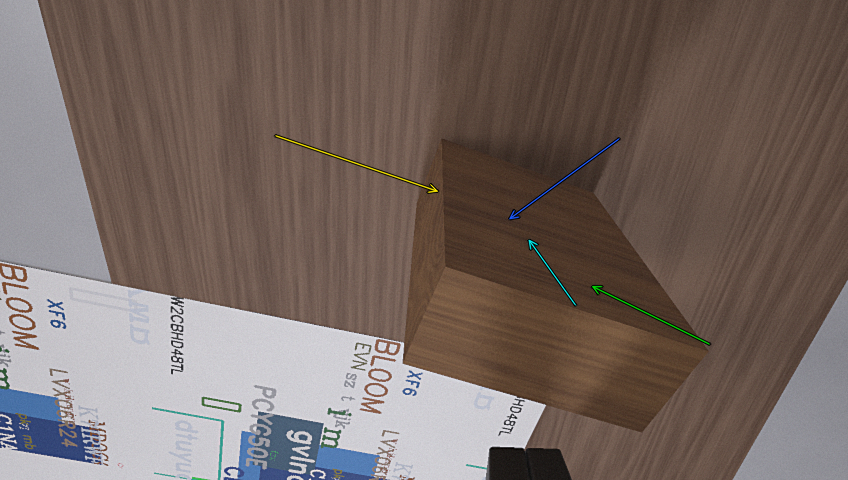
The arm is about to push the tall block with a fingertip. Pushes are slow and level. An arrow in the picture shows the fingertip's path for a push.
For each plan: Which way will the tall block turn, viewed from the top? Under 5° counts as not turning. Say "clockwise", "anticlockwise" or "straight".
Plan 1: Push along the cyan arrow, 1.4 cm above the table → anticlockwise
